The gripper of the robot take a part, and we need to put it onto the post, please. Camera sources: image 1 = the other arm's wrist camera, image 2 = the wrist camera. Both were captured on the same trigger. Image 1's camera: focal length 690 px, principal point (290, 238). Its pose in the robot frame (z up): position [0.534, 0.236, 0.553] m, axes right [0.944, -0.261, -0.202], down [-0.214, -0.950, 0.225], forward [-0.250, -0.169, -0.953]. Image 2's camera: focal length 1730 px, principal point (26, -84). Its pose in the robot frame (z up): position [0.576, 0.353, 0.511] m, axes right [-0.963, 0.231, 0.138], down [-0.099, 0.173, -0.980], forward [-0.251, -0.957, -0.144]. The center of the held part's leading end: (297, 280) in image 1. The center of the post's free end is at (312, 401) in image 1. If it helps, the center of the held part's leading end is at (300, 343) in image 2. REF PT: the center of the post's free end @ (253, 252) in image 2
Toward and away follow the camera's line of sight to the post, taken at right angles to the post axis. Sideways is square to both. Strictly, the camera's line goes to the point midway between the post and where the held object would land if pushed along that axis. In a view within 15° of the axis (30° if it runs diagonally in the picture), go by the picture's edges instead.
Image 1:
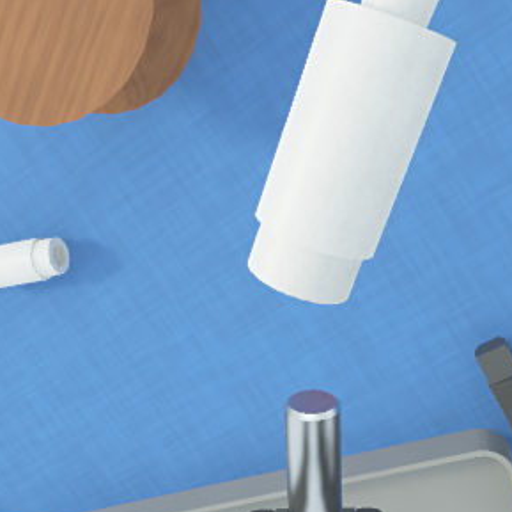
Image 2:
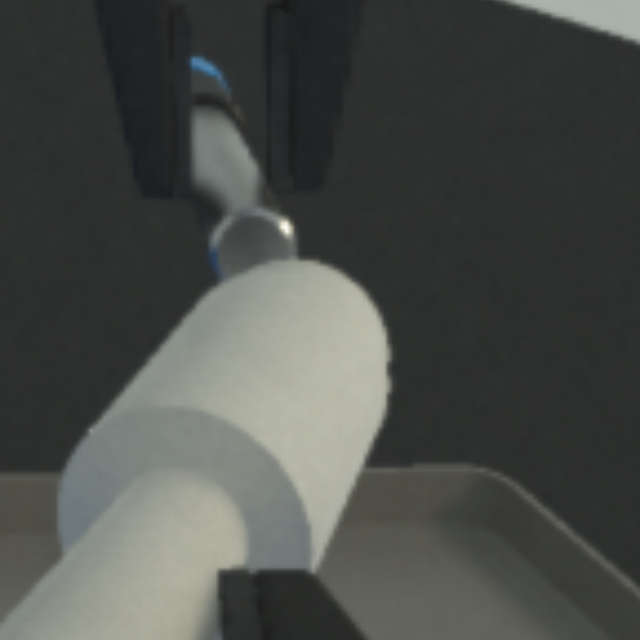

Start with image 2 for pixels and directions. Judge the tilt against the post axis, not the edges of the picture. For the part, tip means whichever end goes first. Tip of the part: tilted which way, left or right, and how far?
19° to the right

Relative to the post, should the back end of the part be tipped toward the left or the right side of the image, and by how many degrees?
Toward the right side, 19 degrees

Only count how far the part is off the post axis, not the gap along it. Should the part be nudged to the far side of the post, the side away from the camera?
No

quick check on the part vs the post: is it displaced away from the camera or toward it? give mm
away from the camera, 3.6 mm
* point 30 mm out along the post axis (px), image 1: (307, 217)
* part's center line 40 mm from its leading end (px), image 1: (390, 24)
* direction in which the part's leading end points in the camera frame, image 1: [-0.32, 0.91, 0.26]
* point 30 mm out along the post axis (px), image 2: (297, 350)
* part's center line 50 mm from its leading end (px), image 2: (142, 595)
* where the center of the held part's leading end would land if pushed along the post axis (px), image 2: (271, 281)
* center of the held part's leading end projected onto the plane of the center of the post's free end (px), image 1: (301, 391)
